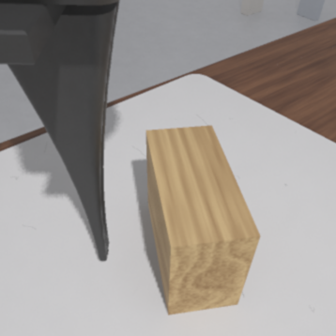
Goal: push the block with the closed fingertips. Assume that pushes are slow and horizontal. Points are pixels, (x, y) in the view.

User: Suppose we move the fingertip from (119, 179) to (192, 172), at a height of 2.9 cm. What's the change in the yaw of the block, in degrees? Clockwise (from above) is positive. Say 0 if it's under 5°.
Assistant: 31
